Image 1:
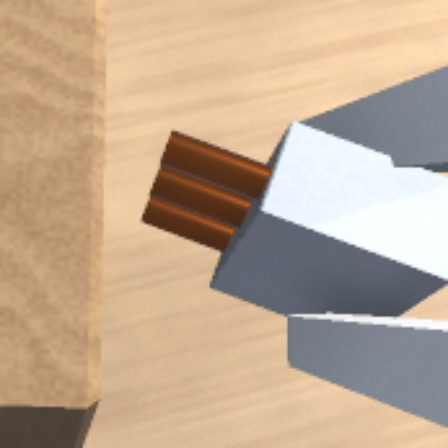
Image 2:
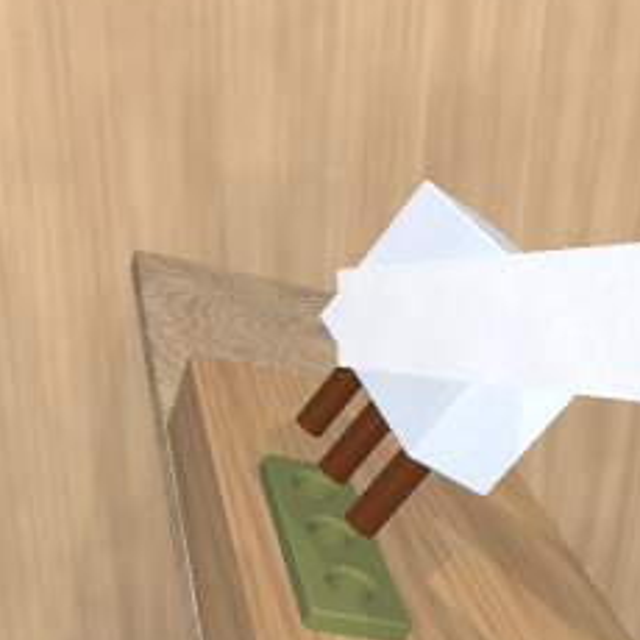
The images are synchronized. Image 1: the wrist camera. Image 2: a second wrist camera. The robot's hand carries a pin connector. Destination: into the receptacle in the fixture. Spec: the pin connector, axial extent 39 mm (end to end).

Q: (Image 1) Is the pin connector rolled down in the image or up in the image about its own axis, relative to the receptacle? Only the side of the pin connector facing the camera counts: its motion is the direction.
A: Down

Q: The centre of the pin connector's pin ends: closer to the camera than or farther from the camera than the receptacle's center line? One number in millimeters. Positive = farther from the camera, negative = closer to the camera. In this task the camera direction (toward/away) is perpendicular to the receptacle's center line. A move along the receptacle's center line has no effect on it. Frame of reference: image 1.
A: 1.3

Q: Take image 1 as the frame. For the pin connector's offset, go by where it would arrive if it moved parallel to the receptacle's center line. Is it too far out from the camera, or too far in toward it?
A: Too far out from the camera, 1.3 mm.

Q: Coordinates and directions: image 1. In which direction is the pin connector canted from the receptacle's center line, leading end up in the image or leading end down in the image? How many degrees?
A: Up, 18 degrees

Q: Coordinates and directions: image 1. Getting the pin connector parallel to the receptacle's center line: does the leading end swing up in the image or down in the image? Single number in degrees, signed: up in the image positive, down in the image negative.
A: -18

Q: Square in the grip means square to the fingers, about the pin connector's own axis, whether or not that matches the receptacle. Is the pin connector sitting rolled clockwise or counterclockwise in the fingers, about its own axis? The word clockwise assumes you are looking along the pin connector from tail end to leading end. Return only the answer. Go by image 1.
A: Clockwise

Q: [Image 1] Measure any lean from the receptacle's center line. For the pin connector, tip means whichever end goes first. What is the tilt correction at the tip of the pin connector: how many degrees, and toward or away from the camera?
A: 8° toward the camera

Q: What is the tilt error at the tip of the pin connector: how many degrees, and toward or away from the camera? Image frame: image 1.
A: 8° away from the camera

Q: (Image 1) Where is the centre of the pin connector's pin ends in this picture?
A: (155, 179)

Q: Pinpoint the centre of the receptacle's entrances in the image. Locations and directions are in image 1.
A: (87, 197)

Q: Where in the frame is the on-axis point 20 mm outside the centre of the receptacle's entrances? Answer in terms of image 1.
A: (227, 204)

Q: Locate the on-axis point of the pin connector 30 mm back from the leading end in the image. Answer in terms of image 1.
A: (353, 253)

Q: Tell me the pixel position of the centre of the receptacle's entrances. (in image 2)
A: (331, 530)

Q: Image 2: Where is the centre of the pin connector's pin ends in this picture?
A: (331, 473)

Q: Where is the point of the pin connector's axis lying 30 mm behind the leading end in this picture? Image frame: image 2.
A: (470, 306)

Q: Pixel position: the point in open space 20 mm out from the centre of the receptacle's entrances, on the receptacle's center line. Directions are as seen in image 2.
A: (378, 413)

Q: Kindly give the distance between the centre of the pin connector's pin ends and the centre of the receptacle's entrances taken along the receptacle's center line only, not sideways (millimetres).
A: 9.6 mm

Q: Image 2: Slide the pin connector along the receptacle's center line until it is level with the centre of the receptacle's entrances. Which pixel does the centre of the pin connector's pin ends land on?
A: (310, 527)

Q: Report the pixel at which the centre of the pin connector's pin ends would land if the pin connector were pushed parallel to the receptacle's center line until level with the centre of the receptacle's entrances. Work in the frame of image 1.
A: (88, 176)
